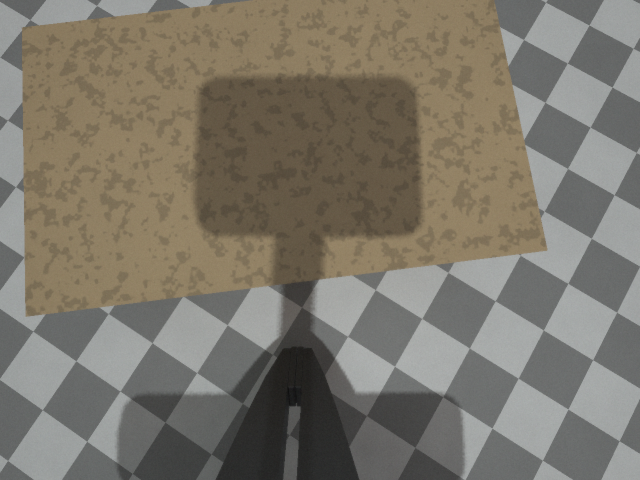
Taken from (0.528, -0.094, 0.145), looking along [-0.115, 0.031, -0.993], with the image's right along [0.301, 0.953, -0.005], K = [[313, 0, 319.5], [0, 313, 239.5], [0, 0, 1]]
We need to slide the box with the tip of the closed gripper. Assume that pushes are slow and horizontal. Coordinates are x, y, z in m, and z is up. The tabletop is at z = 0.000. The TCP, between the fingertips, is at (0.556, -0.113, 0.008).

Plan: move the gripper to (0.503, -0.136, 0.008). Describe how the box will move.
It slides, and turns clockwise by about 15° (seen from above).

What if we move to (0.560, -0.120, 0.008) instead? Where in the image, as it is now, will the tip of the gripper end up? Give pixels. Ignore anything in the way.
(285, 370)
